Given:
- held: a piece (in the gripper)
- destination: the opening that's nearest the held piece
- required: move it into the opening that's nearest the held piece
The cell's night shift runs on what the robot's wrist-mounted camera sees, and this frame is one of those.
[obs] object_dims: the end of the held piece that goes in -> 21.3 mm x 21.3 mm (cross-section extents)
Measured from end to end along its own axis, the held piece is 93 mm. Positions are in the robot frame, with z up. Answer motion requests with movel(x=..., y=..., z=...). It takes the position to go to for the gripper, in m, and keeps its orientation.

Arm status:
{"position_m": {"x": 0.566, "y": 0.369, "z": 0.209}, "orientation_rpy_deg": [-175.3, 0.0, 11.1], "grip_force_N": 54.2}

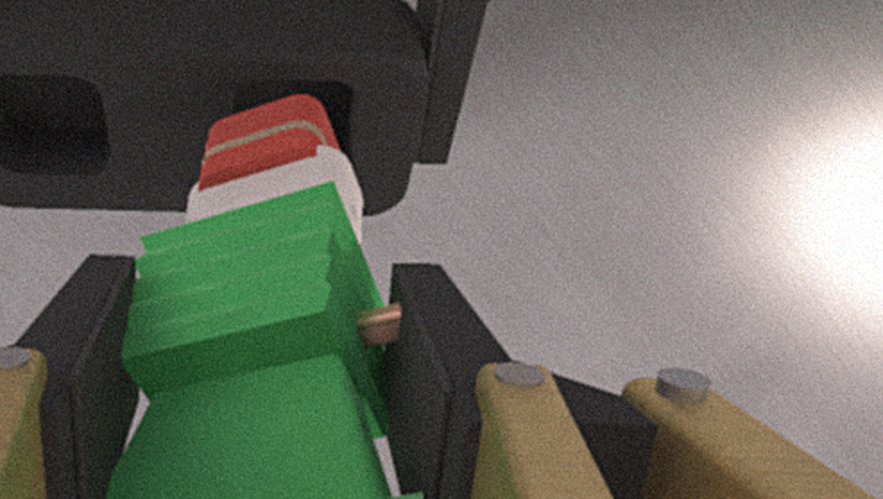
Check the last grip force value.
54.2 N
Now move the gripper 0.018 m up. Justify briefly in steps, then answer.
Now at {"x": 0.566, "y": 0.369, "z": 0.209}
Move by {"x": 0.000, "y": 0.000, "z": 0.018}
x: 0.566 + 0.000 = 0.566
y: 0.369 + 0.000 = 0.369
z: 0.209 + 0.018 = 0.227
Answer: movel(x=0.566, y=0.369, z=0.227)
